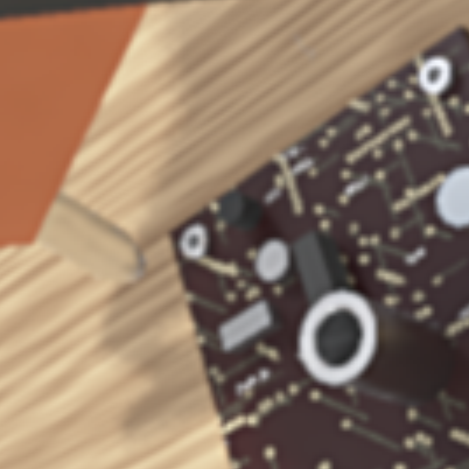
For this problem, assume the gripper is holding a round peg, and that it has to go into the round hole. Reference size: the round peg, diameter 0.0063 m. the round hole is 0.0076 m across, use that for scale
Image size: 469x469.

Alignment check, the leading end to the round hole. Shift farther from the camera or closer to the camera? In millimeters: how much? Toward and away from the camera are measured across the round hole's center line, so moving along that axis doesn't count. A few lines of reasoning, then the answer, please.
Leading end at (136, 270), round hole at (337, 337)
Gap along the axis ≈ 35.2 mm
Pushed straight in, it lands at (335, 333)
Its miss has a component of 2.7 px farther from the camera
Scale that way ≈ 6.34 px/mm
Offset = 2.7 / 6.34 = 0.4 mm
Answer: 0.4 mm closer
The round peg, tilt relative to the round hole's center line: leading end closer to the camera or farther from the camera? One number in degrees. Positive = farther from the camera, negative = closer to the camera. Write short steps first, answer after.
If it were straight, the round peg would be seen about 47° from end-on
It's seen about 59° from end-on
Its back end leans 59 - 47 = 12° farther from the camera, so its leading end points closer to the camera
Answer: -12
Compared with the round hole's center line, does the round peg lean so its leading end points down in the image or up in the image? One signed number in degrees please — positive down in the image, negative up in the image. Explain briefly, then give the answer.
Leading end at (136, 270)
10 mm back along its center line: (69, 228)
If it were straight, that would be at (71, 249)
The difference has a component of 19.3 px up in the image
At about 9.12 px/mm, that's 19.3 / 9.12 = 2.1 mm
Its back end leans asin(2.1 / 10) = 12° that way, so its leading end points down in the image
Answer: 12
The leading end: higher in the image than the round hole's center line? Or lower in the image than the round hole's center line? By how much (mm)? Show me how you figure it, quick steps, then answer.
Leading end at (136, 270), round hole at (337, 337)
Gap along the axis ≈ 35.2 mm
Pushed straight in, it lands at (335, 333)
Its miss has a component of 3.6 px up in the image
Scale that way ≈ 8.01 px/mm
Offset = 3.6 / 8.01 = 0.4 mm
Answer: 0.4 mm higher
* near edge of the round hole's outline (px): (360, 344)
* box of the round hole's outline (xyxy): [313, 307, 362, 367]
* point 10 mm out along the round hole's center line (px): (284, 320)
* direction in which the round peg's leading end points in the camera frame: [0.78, 0.49, 0.38]
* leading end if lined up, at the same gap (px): (137, 274)
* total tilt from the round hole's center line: 16°
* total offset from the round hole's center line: 0.6 mm
